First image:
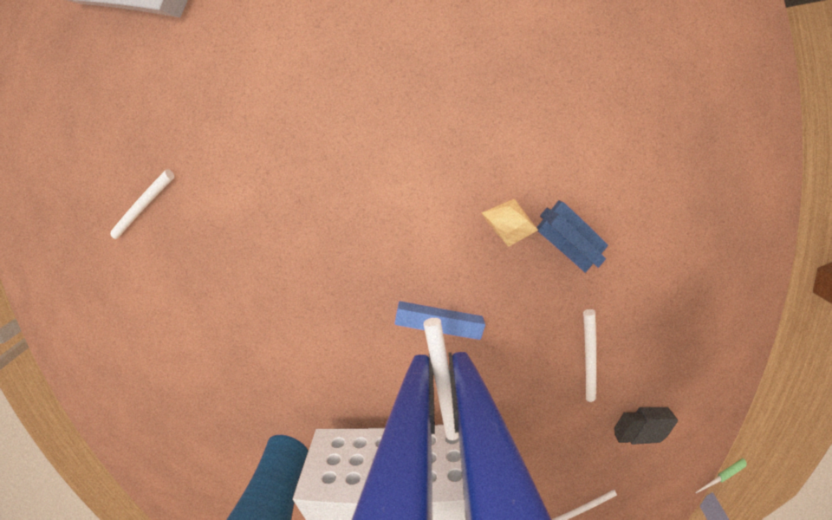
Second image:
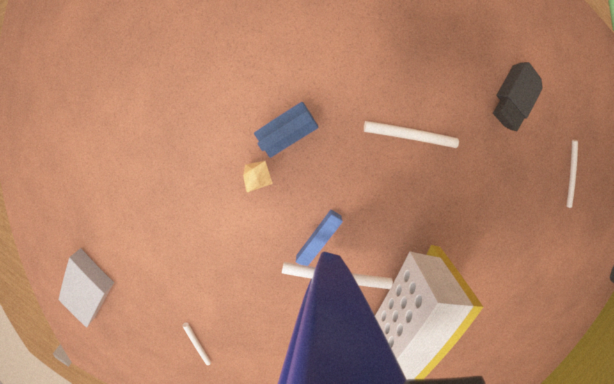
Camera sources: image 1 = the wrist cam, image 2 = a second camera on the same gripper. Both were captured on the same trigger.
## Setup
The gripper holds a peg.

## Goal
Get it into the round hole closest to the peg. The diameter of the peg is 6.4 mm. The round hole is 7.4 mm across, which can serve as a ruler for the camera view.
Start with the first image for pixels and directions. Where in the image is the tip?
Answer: [453, 435]
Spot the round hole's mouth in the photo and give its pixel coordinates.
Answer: [453, 455]
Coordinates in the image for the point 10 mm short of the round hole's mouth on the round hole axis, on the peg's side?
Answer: [452, 443]
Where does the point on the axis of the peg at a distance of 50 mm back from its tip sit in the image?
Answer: [437, 349]
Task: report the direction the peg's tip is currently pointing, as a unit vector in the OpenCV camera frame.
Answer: [0.18, 0.93, 0.32]
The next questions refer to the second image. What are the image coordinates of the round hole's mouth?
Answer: [412, 288]
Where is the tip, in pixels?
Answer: [390, 283]
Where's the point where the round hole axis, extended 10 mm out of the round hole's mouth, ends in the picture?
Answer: [397, 285]
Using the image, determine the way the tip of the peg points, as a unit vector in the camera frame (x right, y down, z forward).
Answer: [0.98, 0.19, 0.04]
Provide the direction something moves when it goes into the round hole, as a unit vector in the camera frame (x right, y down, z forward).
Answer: [0.97, 0.25, 0.06]
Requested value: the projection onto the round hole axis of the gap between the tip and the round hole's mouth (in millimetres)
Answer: 15.1 mm
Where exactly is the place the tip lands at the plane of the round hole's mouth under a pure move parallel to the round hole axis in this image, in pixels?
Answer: [412, 287]
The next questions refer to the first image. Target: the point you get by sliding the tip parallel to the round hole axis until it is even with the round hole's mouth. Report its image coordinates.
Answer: [454, 454]
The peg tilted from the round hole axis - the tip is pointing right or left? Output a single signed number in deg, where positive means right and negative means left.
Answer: 4
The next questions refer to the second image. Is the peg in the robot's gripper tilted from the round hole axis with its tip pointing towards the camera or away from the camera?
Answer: towards
